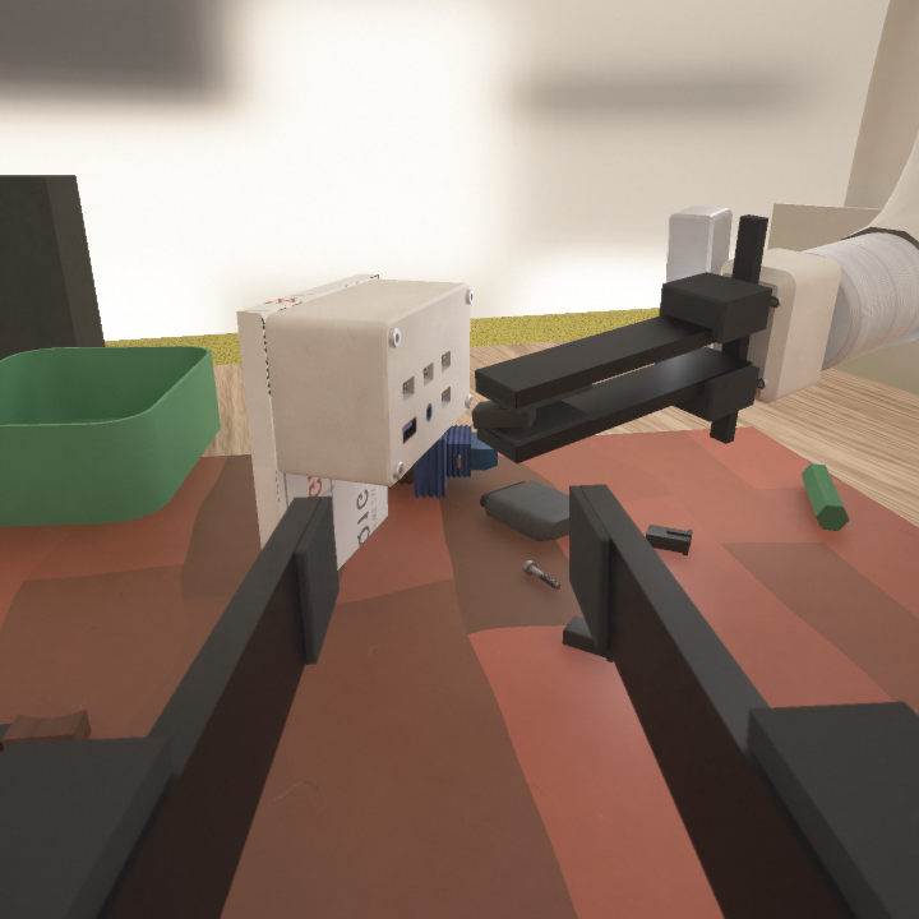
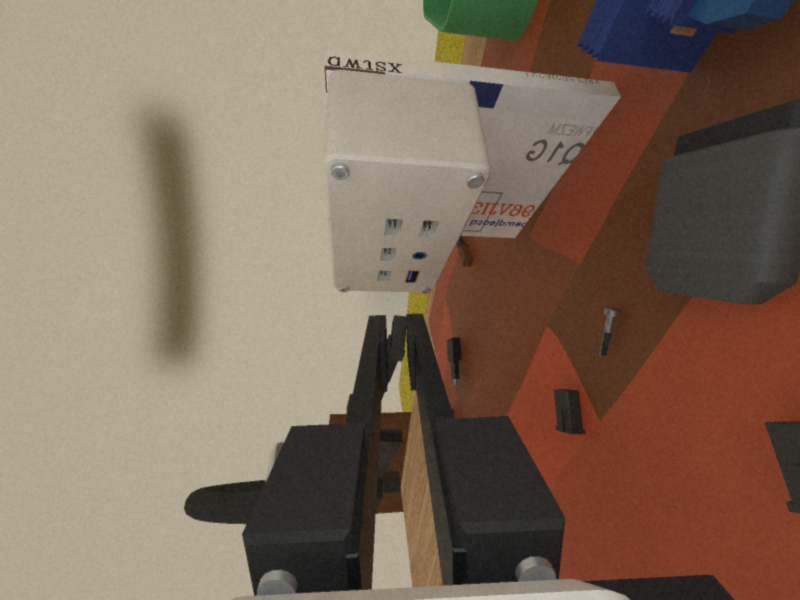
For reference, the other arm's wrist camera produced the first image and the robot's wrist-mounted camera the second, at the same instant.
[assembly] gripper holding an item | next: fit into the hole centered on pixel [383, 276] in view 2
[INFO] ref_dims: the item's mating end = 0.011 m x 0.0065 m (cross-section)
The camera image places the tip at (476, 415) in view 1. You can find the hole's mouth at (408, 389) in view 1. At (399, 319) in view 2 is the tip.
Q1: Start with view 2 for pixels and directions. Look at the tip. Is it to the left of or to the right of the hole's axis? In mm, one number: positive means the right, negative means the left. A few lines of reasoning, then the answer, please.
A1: Tip at (399, 319), hole at (383, 276)
Gap along the axis ≈ 24.2 mm
Pushed straight in, it lands at (397, 276)
Its miss has a component of 13.5 px to the right
Scale that way ≈ 1.93 px/mm
Offset = 13.5 / 1.93 = 7.0 mm
=> 7.0
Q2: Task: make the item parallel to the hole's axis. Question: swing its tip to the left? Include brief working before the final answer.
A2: Tip at (399, 319)
10 mm back along its center line: (397, 339)
If it were straight, that would be at (400, 339)
The difference has a component of 2.7 px to the left
At about 2.09 px/mm, that's 2.7 / 2.09 = 1.3 mm
Its back end leans asin(1.3 / 10) = 7° that way, so its tip points to the right
=> yes
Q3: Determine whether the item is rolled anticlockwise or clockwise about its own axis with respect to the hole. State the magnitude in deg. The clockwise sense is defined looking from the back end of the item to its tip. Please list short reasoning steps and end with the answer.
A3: Across its tip, its midline runs from (392, 319) to (406, 320)
Matched to the hole, that would run from (392, 318) to (406, 320)
So it's rolled about 2° anticlockwise
=> 2° anticlockwise
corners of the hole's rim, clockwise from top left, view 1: (402, 383), (414, 375), (414, 394), (403, 403)
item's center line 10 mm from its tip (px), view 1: (505, 414)
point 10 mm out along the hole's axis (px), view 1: (436, 391)
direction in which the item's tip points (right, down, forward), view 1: [-0.95, 0.02, 0.31]
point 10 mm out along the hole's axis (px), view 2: (384, 293)
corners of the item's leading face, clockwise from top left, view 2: (393, 314), (407, 316), (404, 324), (391, 323)
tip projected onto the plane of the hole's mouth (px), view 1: (409, 408)
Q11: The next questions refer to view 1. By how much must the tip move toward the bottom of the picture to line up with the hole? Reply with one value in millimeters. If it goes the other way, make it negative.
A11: -6.7
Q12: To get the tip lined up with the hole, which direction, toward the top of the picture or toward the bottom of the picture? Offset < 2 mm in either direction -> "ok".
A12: up
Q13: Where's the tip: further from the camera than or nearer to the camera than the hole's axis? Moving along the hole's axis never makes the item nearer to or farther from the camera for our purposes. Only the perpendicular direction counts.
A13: further
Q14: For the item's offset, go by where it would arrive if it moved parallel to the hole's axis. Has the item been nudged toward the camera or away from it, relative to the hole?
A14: Away from it
